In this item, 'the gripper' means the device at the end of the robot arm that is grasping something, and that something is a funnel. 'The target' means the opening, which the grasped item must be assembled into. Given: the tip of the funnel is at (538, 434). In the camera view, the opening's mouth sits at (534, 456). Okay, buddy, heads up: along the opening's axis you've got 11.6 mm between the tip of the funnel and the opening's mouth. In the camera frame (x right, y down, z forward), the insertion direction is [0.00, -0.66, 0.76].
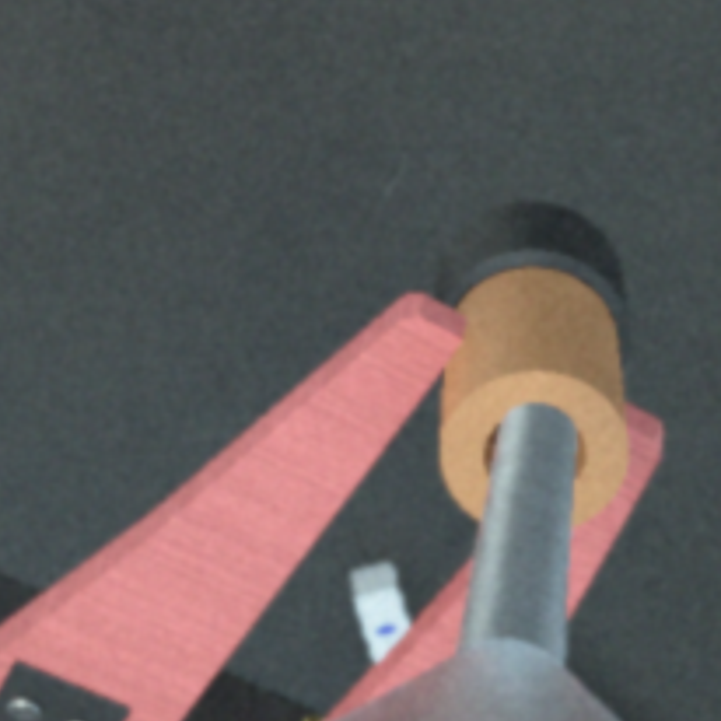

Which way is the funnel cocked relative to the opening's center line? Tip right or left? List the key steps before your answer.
Tip at (538, 434)
30 mm back along its center line: (507, 670)
If it were straight, that would be at (545, 629)
The difference has a component of 39.2 px left
At about 12.54 px/mm, that's 39.2 / 12.54 = 3.1 mm
Its tail end leans asin(3.1 / 30) = 6° that way, so its tip points right
Final answer: Right

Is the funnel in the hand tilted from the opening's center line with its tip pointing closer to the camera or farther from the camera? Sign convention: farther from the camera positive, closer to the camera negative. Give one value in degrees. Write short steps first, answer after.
Tip at (538, 434)
30 mm back along its center line: (507, 670)
If it were straight, that would be at (545, 629)
The difference has a component of 43.2 px farther from the camera
At about 10.01 px/mm, that's 43.2 / 10.01 = 4.3 mm
Its tail end leans asin(4.3 / 30) = 8° that way, so its tip points closer to the camera
Final answer: -8

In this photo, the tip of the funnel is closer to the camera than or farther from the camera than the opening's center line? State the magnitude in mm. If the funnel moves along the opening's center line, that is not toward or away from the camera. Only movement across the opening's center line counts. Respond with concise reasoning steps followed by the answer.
Tip at (538, 434), opening at (534, 456)
Gap along the axis ≈ 11.6 mm
Pushed straight in, it lands at (536, 372)
Its miss has a component of 83.6 px closer to the camera
Scale that way ≈ 9.0 px/mm
Offset = 83.6 / 9.0 = 9.3 mm
Final answer: Closer, 9.3 mm

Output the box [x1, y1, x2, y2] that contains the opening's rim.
[483, 410, 586, 500]

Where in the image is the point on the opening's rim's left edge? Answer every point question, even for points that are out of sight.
(483, 458)

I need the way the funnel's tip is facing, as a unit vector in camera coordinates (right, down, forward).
[0.10, -0.76, 0.65]

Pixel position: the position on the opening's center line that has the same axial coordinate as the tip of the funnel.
(536, 520)
